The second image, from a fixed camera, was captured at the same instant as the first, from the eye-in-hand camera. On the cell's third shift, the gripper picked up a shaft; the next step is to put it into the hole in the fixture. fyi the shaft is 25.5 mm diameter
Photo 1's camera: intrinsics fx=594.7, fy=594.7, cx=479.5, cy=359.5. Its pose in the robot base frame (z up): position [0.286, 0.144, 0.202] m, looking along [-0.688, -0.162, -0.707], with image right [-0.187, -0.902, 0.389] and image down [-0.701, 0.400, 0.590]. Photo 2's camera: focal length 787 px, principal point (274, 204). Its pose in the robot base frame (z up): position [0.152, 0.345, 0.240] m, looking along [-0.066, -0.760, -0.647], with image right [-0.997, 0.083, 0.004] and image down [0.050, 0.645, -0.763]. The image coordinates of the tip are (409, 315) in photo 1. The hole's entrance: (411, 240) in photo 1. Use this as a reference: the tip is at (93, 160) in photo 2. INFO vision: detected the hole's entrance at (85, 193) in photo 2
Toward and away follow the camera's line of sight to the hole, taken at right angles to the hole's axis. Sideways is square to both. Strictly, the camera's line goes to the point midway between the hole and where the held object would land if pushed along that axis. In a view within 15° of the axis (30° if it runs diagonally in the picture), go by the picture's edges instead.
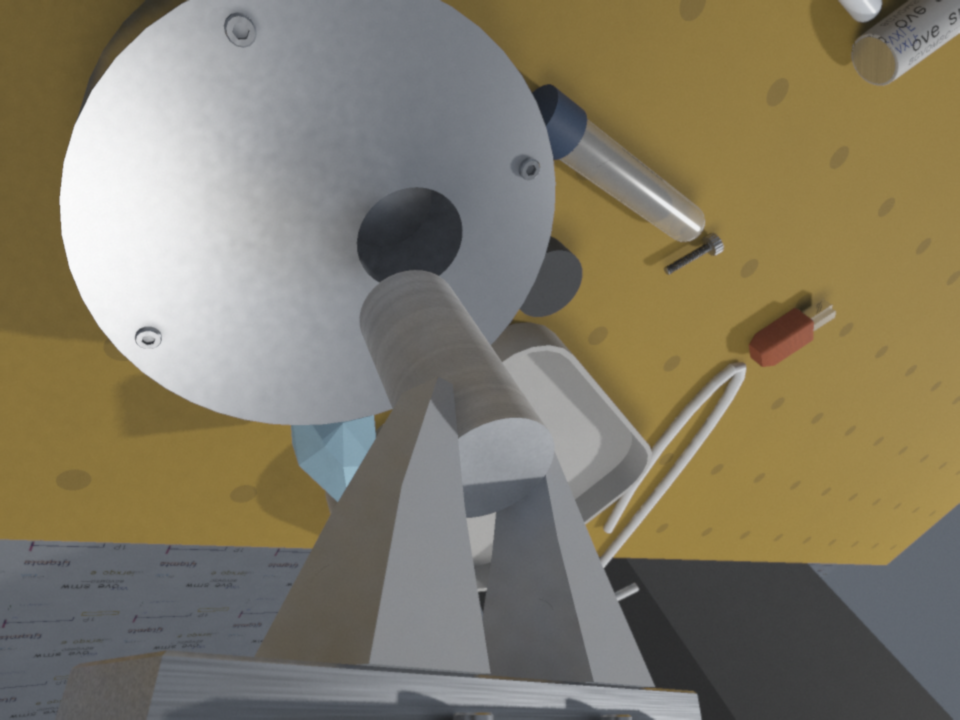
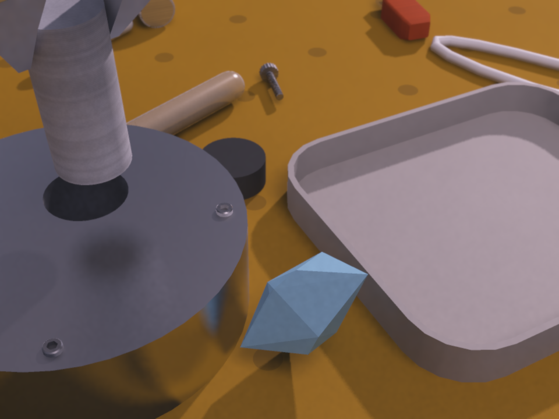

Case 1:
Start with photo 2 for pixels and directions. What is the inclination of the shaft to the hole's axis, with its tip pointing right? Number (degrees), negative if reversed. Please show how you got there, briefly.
Tip at (93, 160)
50 mm back along its center line: (63, 25)
If it were straight, that would be at (68, 23)
The difference has a component of 6.0 px left
At about 3.52 px/mm, that's 6.0 / 3.52 = 1.7 mm
Its back end leans asin(1.7 / 50) = 2° that way, so its tip points right
=> 2
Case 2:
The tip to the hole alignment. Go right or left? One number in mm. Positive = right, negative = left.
-4.6
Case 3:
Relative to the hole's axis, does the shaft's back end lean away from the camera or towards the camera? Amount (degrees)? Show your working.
If it were straight, the shaft would be seen about 54° from end-on
It's seen about 53° from end-on
Its back end leans 54 - 53 = 1° towards the camera, so its tip points away from the camera
=> towards, 1 deg
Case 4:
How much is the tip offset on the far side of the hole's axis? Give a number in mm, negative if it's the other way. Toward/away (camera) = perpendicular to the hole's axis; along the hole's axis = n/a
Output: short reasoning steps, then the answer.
Photo 2: tip at (93, 160), hole at (85, 193)
Photo 1: tip at (409, 315), hole at (411, 240)
Let g be the gap along the axis, d the offset away from photo 2's camera, and s the offset to the right in photo 2
s ≈ 4.6 mm
In photo 2 it looks 10.3 mm out along the axis: 0.79 g + 0.62 d - 0.01 s = 10.3
In photo 1 it looks -11.2 mm across the axis (right is positive): 1.0 d - 0.05 s = -11.2
Solving: g = 21.7 mm, d = -11.0 mm
=> -11.0
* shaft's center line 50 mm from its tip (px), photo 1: (481, 450)
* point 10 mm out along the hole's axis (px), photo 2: (81, 171)
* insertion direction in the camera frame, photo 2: [0.00, 0.76, 0.65]
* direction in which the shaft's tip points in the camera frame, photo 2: [0.03, 0.75, 0.66]
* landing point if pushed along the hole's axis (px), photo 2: (102, 210)
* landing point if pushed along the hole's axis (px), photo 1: (385, 273)
